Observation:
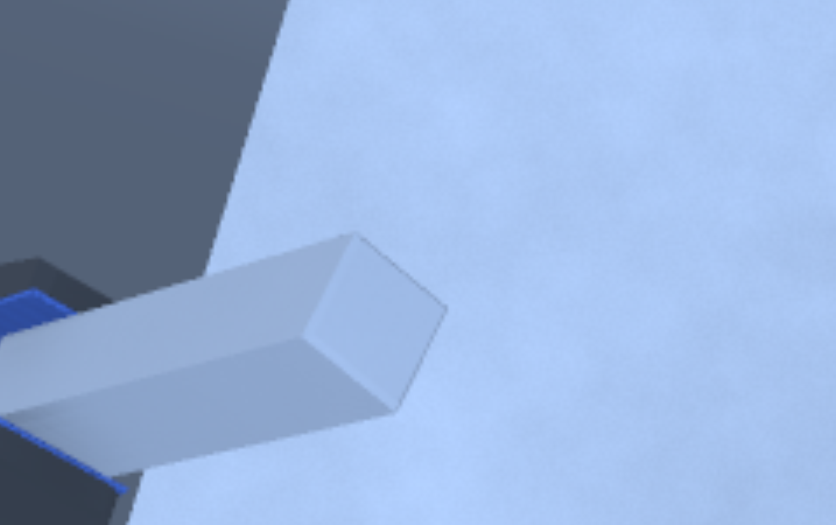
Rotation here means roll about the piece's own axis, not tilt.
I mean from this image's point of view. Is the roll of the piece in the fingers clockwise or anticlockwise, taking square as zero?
clockwise
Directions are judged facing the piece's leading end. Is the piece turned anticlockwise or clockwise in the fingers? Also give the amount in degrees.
clockwise, 9°
